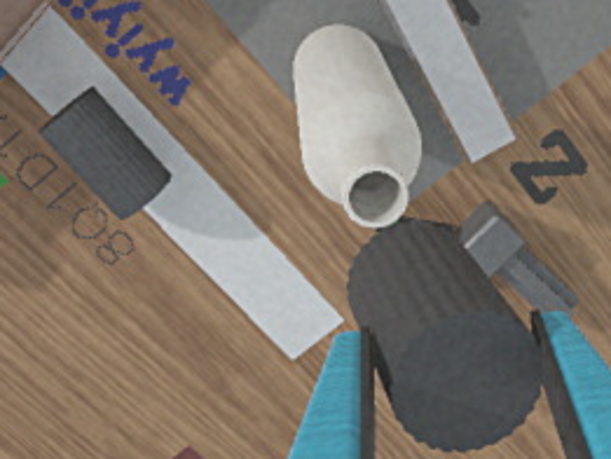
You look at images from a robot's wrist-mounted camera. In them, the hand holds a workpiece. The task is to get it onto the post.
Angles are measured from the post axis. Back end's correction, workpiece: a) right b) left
b

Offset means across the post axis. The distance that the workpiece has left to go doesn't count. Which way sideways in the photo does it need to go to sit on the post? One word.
left
